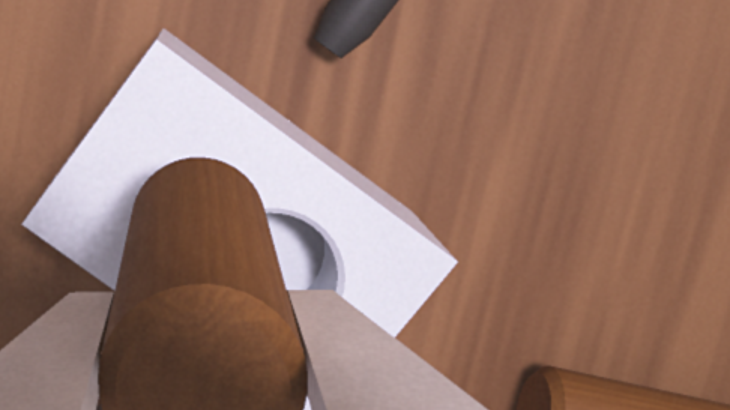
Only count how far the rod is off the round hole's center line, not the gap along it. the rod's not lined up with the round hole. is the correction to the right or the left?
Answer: to the right

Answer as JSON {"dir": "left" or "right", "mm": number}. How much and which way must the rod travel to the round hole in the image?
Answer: {"dir": "right", "mm": 11.0}

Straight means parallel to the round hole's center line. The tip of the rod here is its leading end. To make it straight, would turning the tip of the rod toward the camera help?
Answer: No

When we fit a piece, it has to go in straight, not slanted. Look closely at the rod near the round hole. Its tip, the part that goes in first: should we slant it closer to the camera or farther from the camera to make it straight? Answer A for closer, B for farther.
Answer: B

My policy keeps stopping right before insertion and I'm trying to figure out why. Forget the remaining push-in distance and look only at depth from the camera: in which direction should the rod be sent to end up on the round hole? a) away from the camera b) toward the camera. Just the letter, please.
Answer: a

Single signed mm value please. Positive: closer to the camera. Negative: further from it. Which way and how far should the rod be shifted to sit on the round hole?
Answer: -18.6

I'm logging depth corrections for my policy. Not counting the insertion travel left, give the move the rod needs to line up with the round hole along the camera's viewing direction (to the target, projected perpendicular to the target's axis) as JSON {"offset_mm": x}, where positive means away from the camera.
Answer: {"offset_mm": 18.6}
